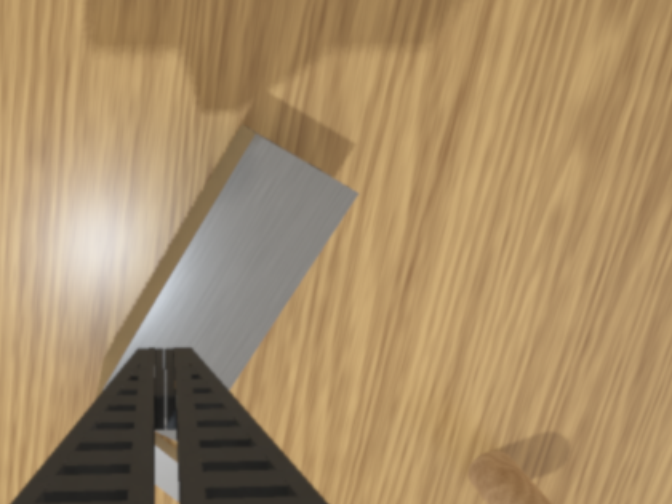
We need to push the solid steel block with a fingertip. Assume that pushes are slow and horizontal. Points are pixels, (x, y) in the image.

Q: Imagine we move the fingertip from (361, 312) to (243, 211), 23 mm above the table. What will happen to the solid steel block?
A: It slides, and turns counterclockwise by about 30° (seen from above).
